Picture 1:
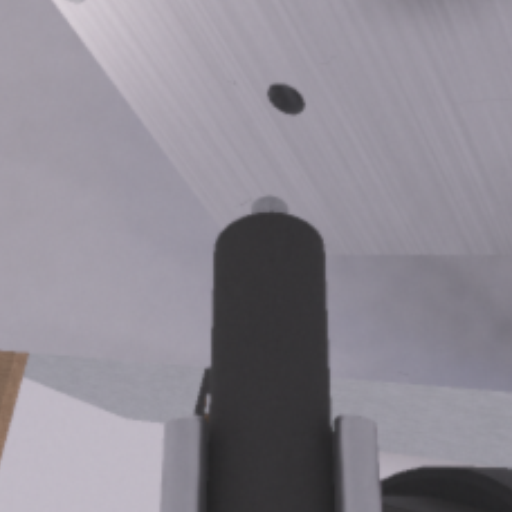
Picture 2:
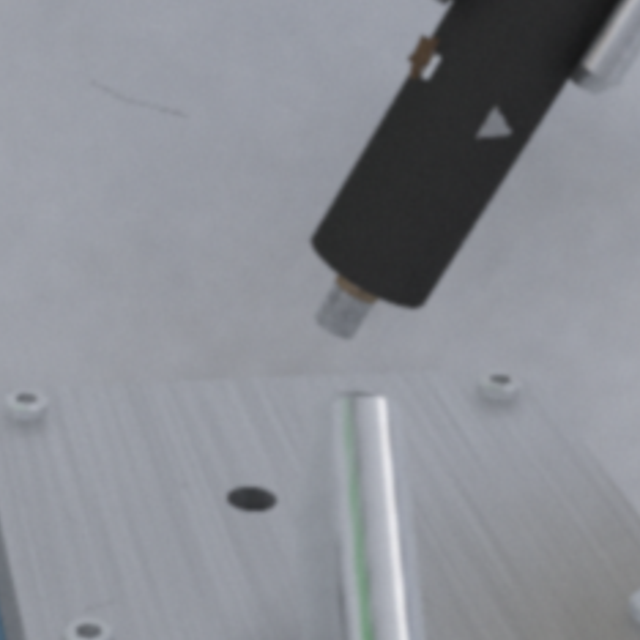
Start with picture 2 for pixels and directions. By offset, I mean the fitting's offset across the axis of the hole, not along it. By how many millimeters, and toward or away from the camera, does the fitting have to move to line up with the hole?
2 mm toward the camera.

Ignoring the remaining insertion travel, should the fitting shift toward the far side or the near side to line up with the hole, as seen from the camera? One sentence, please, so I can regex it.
It should shift toward the near side.

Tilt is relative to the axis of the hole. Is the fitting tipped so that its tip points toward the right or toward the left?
Its tip points toward the left.

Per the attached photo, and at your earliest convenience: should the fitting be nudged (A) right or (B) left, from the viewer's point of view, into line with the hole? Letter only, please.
B

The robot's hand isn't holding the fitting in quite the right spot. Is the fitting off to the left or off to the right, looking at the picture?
It's off to the right.

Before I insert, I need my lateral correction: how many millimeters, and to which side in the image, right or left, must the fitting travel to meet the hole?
6 mm, left
